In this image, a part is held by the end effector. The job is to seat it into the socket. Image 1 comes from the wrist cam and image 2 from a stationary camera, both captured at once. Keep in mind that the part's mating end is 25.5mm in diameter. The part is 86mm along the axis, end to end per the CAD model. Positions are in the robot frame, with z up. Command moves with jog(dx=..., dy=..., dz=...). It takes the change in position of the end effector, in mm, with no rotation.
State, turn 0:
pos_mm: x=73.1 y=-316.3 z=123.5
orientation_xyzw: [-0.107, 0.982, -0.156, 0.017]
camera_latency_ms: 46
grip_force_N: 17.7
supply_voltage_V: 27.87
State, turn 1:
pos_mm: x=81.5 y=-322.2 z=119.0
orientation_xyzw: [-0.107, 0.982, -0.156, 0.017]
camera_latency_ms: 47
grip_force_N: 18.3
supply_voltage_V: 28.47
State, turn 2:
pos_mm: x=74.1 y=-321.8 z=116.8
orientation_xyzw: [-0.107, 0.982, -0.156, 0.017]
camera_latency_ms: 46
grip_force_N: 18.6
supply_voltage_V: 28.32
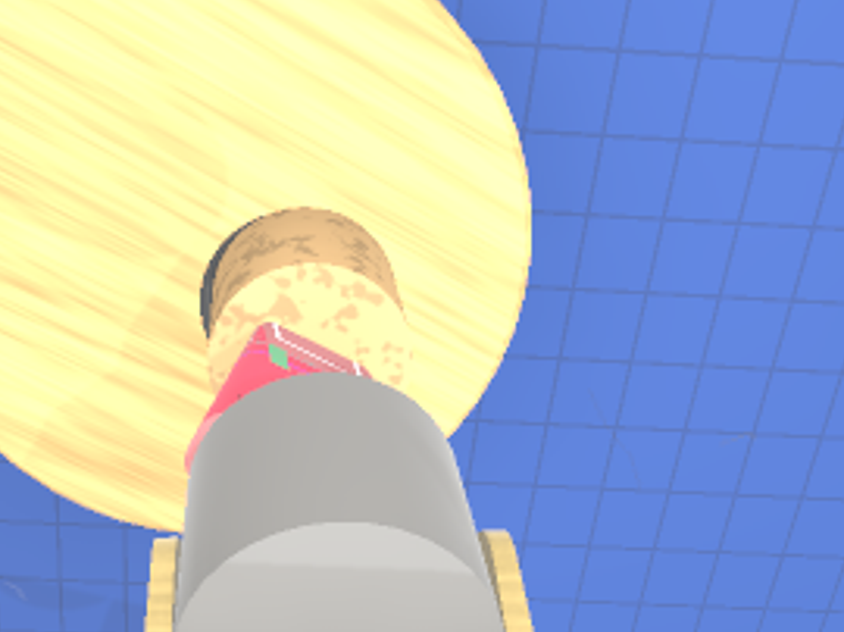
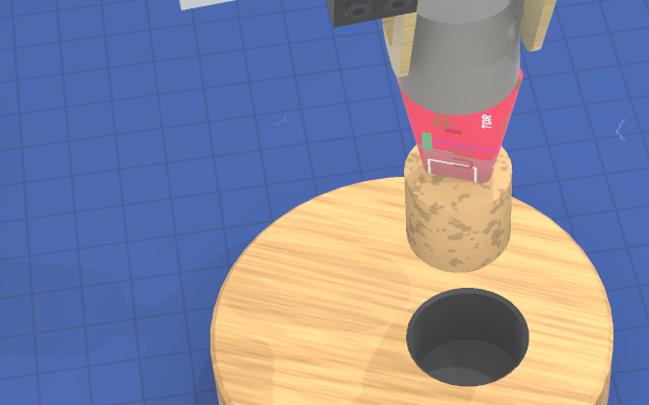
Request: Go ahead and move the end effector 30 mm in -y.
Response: jog(dx=0.0, dy=-30.0, dz=0.0)
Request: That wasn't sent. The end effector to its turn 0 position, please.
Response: jog(dx=-1.0, dy=5.5, dz=6.7)
